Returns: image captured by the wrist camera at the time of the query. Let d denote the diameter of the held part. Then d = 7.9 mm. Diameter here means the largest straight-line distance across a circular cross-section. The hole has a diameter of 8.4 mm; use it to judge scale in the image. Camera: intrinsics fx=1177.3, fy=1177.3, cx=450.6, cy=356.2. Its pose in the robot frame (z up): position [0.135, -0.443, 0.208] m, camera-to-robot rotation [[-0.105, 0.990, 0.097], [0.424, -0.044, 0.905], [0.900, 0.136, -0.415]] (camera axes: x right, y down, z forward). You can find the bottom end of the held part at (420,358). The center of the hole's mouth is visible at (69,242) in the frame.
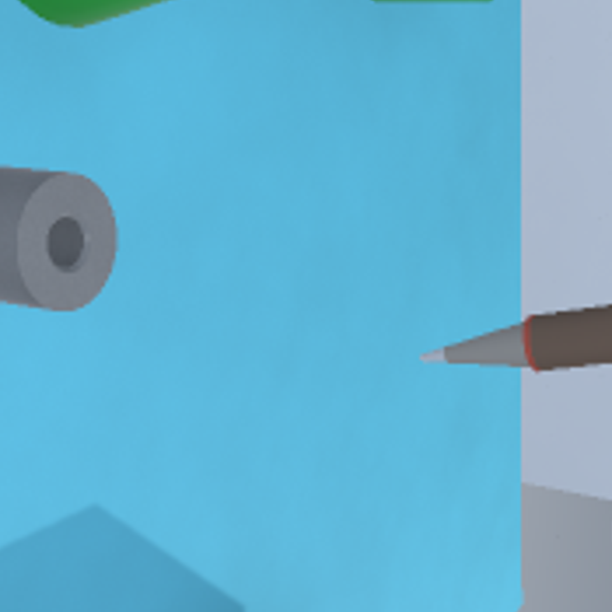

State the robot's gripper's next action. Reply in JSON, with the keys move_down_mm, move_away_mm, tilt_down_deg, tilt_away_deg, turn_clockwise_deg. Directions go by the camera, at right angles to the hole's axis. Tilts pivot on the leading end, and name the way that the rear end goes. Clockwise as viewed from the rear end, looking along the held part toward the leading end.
{"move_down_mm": -10.1, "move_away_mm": -4.8, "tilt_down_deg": 14, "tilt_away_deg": 0, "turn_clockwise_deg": 0}

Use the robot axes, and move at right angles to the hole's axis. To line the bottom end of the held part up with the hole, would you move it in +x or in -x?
-x

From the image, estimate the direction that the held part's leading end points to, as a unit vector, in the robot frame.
[0.25, -0.02, -0.97]

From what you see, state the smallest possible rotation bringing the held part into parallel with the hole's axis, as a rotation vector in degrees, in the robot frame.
[1, 14, 0]
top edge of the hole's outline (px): (72,217)
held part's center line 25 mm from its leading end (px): (584,337)
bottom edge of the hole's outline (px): (66,268)
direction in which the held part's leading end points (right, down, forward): [-0.91, 0.11, 0.40]
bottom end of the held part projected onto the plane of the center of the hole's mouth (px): (82,306)
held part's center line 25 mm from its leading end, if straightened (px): (583,383)
